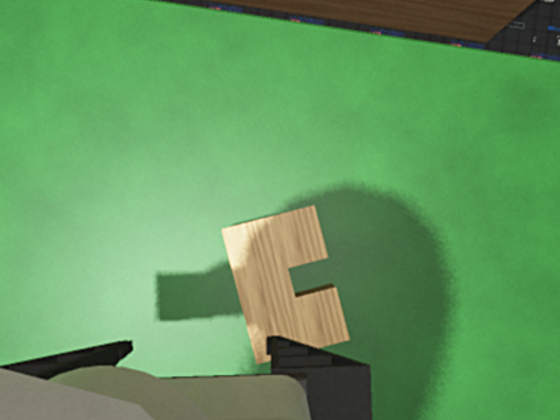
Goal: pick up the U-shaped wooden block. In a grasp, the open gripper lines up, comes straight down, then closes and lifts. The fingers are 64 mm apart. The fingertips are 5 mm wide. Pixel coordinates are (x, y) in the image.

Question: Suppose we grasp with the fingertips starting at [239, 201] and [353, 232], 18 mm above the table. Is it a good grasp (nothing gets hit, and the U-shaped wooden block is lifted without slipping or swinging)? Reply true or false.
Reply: false
